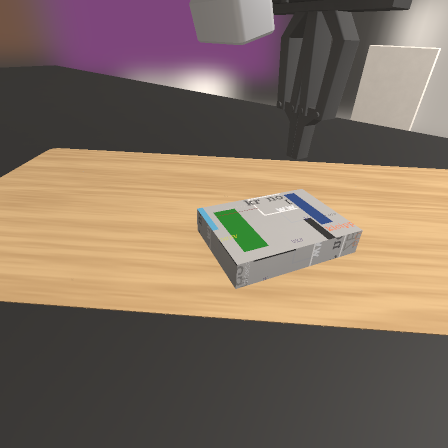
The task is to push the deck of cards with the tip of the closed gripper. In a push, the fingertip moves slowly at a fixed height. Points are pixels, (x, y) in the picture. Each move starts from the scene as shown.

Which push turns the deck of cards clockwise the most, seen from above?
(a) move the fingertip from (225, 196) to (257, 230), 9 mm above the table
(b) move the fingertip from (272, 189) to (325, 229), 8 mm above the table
(b)
